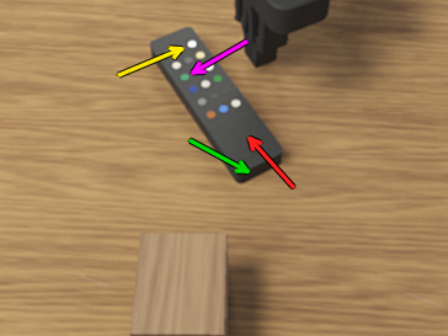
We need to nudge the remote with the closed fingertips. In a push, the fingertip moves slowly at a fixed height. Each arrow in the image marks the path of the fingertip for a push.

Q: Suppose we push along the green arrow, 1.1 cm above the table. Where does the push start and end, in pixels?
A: From (190, 140) to (247, 171)

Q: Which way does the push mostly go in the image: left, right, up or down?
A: right

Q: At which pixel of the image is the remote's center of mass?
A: (212, 99)

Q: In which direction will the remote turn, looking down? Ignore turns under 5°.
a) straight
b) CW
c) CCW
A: c
